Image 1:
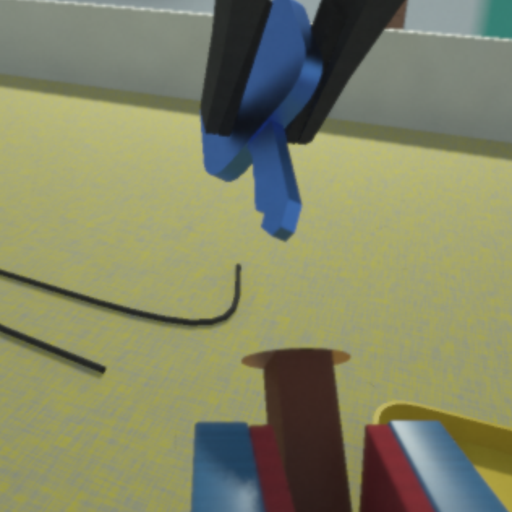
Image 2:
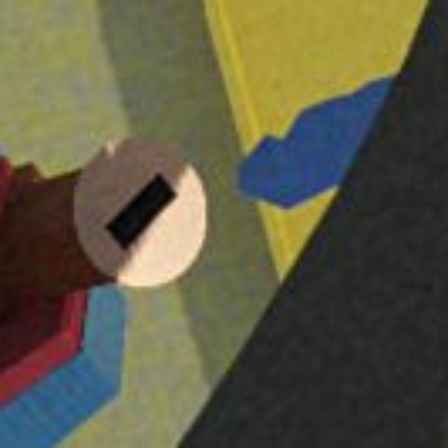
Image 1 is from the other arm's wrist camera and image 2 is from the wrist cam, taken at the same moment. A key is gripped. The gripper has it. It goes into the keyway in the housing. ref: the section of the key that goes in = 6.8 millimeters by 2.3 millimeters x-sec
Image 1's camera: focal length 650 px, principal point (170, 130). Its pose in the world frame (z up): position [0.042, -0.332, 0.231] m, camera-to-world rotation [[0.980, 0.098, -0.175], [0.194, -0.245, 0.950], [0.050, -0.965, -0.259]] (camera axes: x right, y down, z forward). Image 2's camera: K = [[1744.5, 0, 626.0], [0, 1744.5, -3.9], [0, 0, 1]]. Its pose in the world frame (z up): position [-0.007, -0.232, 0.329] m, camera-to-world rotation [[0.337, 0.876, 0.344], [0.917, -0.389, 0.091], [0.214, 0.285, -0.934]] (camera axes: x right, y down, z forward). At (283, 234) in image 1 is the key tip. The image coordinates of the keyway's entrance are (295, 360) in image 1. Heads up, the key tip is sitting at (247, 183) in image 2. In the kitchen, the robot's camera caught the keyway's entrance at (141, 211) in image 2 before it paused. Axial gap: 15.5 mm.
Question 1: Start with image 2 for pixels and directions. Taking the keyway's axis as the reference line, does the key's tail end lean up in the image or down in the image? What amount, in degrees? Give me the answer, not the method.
10° up

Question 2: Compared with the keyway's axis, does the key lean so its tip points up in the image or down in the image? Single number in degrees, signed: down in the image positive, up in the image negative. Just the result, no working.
10

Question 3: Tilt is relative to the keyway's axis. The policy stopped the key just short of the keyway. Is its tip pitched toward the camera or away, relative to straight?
Its tip is pitched toward the camera.

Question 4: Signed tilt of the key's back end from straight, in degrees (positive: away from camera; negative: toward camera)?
+19°

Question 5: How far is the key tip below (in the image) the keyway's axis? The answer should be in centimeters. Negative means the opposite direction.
0.00

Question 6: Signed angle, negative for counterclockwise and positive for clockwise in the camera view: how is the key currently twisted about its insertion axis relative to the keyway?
-31°

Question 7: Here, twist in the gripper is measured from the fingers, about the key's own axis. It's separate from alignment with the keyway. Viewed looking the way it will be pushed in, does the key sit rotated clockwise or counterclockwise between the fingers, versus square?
counterclockwise

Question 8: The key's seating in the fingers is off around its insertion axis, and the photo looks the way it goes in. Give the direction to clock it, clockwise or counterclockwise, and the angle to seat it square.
clockwise, 19°
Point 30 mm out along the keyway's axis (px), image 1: (273, 137)
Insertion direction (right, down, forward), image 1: [0.01, 0.86, -0.51]
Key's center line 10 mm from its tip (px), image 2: (345, 133)
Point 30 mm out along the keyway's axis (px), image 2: (361, 152)
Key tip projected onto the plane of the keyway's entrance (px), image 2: (141, 211)
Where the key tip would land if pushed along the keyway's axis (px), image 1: (295, 359)

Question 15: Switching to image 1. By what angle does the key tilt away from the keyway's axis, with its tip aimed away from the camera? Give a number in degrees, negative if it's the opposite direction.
-21

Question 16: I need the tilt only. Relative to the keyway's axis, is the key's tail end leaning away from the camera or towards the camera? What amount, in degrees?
21° away
